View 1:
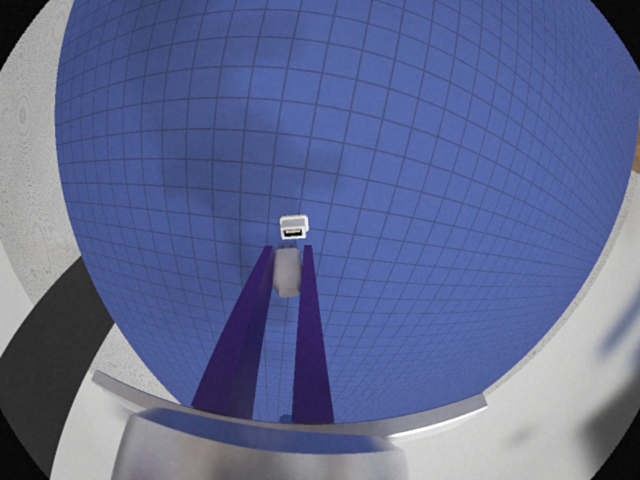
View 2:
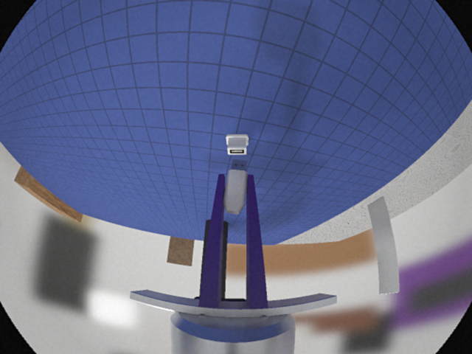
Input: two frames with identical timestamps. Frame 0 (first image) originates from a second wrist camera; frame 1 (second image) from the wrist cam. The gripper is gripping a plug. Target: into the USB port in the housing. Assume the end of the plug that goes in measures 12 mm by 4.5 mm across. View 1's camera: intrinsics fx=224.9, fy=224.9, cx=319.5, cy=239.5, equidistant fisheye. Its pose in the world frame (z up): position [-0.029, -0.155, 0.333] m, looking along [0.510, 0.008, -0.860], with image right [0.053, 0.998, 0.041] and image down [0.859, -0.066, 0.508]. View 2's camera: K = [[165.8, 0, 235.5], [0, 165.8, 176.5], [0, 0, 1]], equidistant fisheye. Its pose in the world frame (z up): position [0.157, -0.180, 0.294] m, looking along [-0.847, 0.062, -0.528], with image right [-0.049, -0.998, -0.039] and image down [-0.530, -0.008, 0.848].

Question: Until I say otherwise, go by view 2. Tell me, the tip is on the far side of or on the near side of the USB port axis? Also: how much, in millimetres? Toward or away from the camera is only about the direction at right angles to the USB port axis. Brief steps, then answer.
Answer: View 2: tip at [239, 161], USB port at [236, 151]
View 1: tip at [287, 244], USB port at [293, 233]
Let g be the gap along the axis, d the offset away from view 2's camera, and s the offset to the right in view 2
s ≈ 2.9 mm
In view 2 it looks 8.0 mm out along the axis: 0.76 g + 0.65 d - 0.01 s = 8.0
In view 1 it looks 7.9 mm out along the axis: 0.49 g - 0.86 d + 0.14 s = 7.9
Solving: g = 12.1 mm, d = -1.8 mm
Answer: Near side, 1.8 mm
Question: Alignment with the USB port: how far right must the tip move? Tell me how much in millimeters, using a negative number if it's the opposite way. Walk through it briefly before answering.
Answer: Tip at [239, 161], USB port at [236, 151]
Gap along the axis ≈ 12.1 mm
Pushed straight in, it lands at [240, 150]
Its miss has a component of 3.3 px right
Scale that way ≈ 1.13 px/mm
Offset = 3.3 / 1.13 = 2.9 mm
Answer: -2.9
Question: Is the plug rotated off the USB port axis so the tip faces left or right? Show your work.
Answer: Tip at [239, 161]
30 mm back along its center line: [235, 193]
If it were straight, that would be at [238, 193]
The difference has a component of 3.6 px left
At about 1.35 px/mm, that's 3.6 / 1.35 = 2.7 mm
Its tail end leans asin(2.7 / 30) = 5° that way, so its tip points right
Answer: Right
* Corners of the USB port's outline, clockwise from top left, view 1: [283, 230], [301, 229], [302, 235], [284, 237]
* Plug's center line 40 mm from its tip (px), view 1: [288, 285]
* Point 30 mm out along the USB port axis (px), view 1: [289, 258]
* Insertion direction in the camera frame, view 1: [-0.04, -0.51, 0.86]
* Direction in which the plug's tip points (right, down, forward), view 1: [-0.13, -0.49, 0.86]
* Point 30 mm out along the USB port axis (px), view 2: [235, 180]
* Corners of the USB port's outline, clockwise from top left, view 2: [229, 149], [244, 149], [244, 153], [230, 153]
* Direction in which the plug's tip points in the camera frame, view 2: [0.13, -0.85, 0.51]
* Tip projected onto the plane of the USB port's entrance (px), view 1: [289, 235]
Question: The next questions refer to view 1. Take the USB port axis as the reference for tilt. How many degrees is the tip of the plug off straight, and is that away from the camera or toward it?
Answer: 2°, away from the camera
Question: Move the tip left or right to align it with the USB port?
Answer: Right
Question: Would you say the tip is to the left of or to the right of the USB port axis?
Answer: Left
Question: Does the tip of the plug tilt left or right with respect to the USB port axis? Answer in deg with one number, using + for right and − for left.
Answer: -5
